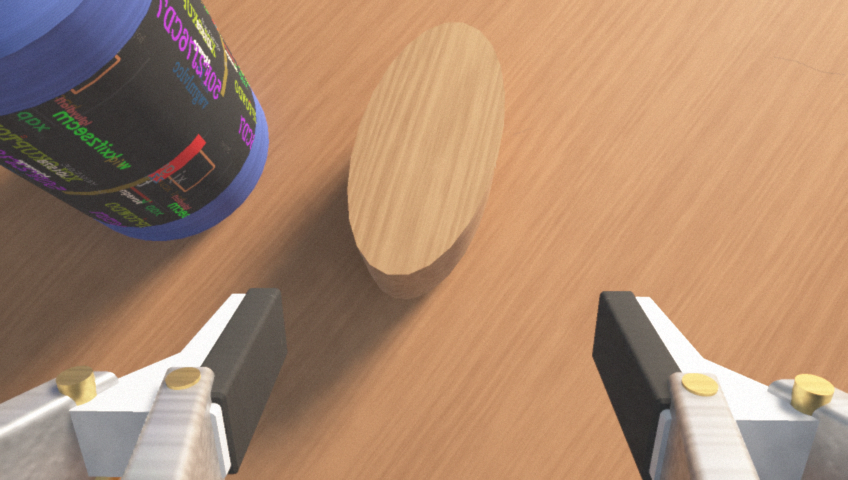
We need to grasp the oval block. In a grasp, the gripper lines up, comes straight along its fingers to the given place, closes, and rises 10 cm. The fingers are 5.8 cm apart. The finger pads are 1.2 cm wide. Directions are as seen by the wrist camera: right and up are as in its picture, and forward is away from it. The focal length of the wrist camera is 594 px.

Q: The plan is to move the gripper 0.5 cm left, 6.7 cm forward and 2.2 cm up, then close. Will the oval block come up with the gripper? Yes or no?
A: Yes
